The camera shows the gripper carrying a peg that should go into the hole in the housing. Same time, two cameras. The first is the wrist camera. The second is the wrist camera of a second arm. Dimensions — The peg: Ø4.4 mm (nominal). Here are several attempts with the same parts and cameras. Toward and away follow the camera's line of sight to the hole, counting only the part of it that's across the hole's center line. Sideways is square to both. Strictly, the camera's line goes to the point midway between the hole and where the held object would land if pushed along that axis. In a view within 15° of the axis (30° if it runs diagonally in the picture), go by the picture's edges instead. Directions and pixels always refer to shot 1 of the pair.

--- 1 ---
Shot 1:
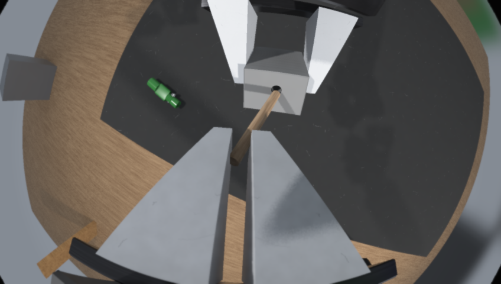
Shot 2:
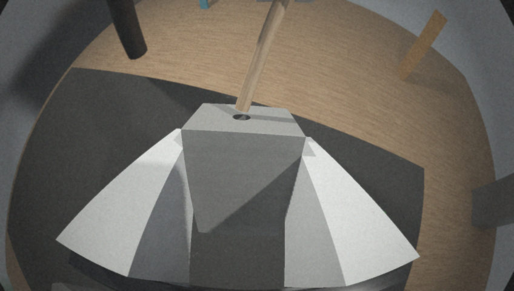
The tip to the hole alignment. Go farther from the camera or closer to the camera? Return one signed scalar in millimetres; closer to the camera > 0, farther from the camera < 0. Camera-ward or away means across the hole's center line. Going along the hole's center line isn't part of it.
1
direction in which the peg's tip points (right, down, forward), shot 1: [0.41, -0.66, 0.63]
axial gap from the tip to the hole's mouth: 2 mm

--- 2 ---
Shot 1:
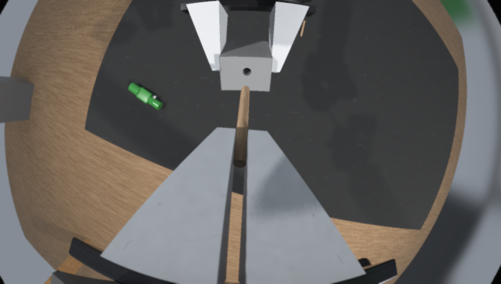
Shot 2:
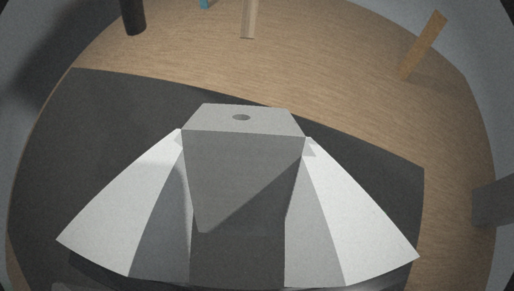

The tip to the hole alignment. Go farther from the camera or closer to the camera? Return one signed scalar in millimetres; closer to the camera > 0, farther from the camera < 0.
0
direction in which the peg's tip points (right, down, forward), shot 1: [0.03, -0.74, 0.67]
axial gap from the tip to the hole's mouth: 23 mm

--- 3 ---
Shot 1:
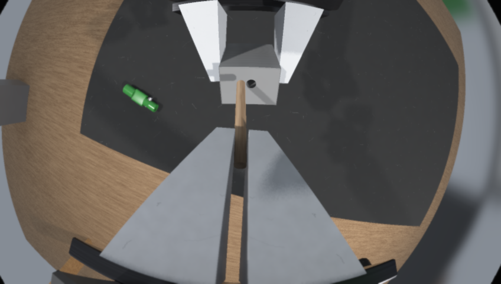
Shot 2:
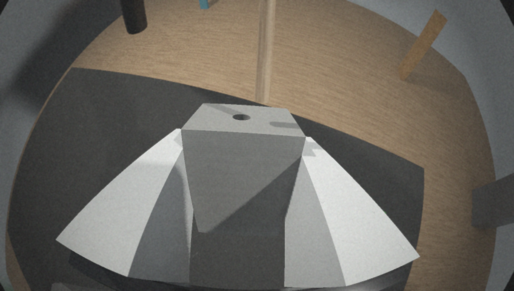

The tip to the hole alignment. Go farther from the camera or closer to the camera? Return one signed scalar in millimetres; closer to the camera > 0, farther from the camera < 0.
-4
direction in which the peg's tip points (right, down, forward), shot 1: [-0.02, -0.80, 0.60]
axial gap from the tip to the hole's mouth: 6 mm

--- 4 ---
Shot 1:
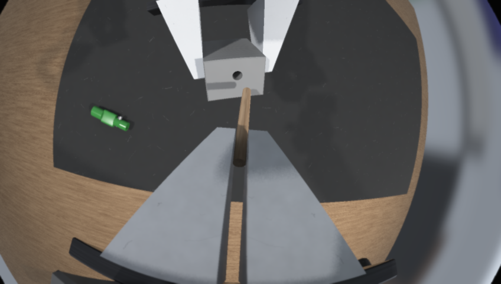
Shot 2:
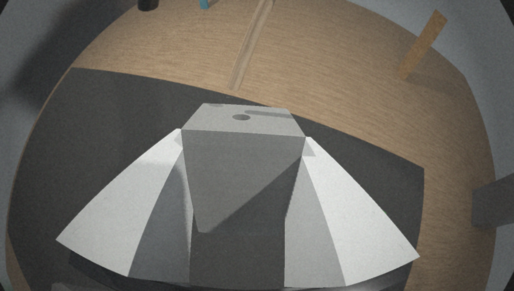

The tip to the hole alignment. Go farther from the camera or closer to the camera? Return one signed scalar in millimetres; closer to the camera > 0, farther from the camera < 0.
7
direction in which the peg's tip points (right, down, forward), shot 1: [0.05, -0.72, 0.69]
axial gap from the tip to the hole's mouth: 8 mm
